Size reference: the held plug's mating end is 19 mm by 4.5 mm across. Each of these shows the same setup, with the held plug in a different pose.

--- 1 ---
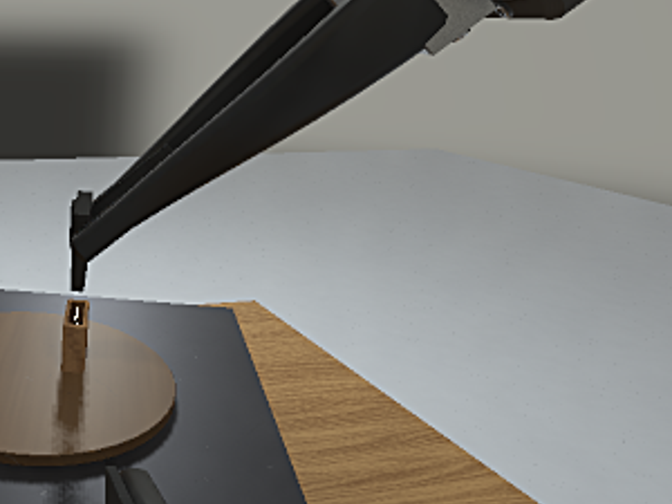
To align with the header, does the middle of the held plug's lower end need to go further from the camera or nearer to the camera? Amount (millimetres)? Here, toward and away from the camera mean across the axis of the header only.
3 mm nearer
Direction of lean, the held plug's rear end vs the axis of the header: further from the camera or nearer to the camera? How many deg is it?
6.7° nearer
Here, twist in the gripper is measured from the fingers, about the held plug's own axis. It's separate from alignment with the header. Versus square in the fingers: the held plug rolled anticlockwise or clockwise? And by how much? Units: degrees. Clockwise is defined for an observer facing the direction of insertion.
0.0°
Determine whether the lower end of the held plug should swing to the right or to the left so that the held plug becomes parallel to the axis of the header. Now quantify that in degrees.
0.2° right
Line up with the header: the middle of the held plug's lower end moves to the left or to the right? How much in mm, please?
0 mm
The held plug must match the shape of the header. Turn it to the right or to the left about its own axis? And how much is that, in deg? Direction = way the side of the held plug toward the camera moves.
1.1° right
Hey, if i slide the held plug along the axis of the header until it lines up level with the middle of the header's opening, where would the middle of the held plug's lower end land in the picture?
(77,308)

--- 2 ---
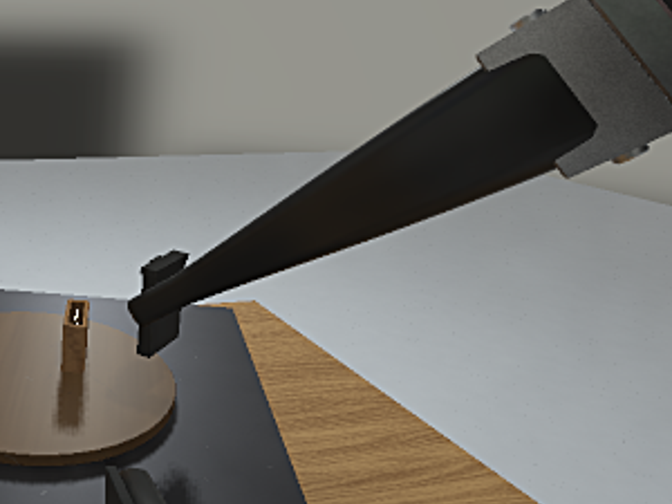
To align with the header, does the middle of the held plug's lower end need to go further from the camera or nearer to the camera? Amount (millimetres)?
19 mm further
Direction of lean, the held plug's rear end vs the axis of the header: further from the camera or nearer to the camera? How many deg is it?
0.0°
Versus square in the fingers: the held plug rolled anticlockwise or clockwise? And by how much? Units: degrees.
1.8° anticlockwise
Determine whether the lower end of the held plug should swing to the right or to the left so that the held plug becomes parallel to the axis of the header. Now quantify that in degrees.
0.0°
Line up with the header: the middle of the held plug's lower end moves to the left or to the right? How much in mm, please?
26 mm left
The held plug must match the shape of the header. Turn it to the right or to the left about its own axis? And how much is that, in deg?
30.4° right
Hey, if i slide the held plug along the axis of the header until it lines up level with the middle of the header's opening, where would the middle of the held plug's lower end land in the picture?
(157,346)

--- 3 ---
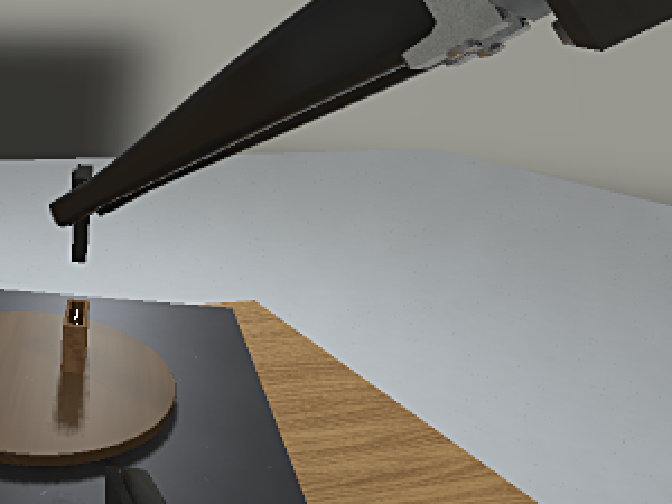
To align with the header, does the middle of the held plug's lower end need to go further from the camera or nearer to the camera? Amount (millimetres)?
0 mm
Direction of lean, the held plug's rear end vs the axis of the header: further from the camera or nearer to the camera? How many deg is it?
0.2° nearer
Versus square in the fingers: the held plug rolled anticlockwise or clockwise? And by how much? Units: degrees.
30.3° anticlockwise
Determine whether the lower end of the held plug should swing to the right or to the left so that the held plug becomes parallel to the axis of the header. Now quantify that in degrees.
0.2° left
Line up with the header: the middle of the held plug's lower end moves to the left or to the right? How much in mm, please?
0 mm
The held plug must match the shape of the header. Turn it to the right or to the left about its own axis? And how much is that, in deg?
0.0°
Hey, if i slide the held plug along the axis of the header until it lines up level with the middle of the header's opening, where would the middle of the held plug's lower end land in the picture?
(76,312)
